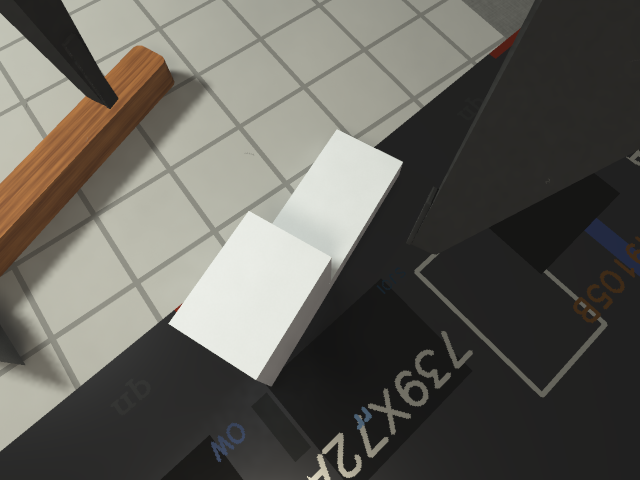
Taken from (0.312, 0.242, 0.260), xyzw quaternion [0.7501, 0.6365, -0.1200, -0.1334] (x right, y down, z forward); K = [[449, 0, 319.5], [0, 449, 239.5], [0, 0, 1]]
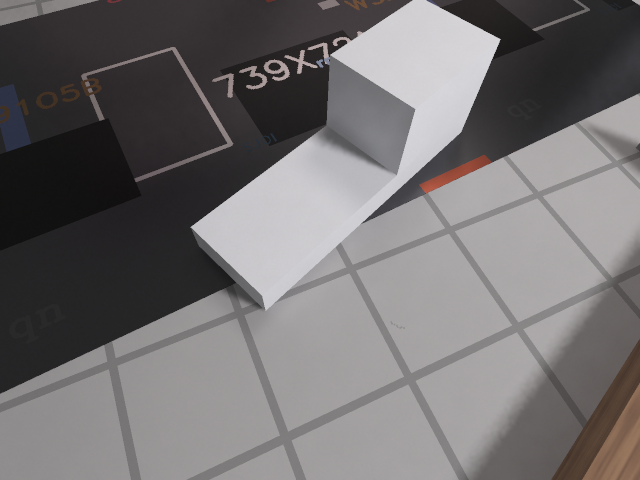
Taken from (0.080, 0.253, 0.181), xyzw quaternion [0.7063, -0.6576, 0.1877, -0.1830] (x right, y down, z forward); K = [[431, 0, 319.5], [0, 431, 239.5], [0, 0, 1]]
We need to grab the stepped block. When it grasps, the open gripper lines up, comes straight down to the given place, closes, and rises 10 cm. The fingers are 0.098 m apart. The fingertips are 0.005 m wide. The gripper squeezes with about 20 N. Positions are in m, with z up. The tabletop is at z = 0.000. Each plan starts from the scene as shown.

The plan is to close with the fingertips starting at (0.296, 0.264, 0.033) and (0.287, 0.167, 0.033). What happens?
It slips out as the fingers close.

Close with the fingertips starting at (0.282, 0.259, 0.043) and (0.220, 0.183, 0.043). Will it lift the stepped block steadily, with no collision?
Yes.

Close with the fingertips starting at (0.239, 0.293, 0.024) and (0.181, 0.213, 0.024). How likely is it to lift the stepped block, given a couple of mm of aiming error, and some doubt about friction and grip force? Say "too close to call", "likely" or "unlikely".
unlikely

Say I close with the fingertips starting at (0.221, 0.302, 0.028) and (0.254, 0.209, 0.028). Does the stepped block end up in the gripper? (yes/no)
no

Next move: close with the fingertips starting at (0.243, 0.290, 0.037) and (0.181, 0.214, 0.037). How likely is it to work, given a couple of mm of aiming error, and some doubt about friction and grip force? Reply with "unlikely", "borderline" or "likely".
unlikely

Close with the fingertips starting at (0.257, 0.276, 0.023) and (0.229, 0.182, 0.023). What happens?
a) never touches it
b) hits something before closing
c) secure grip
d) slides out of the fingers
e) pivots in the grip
c

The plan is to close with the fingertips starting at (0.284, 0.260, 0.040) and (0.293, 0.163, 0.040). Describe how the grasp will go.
It slips out as the fingers close.

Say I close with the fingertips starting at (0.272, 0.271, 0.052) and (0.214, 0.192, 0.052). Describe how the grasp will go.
It's held firmly, and lifts cleanly.

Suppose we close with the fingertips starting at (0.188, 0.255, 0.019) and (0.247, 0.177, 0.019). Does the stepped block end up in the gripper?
No

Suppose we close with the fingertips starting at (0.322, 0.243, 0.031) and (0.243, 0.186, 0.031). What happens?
It's held firmly, and lifts cleanly.

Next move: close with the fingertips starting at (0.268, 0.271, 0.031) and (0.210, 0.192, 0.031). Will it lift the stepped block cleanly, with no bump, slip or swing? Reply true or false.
true

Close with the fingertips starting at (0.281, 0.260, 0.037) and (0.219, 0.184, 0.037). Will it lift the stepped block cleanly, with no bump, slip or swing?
Yes.
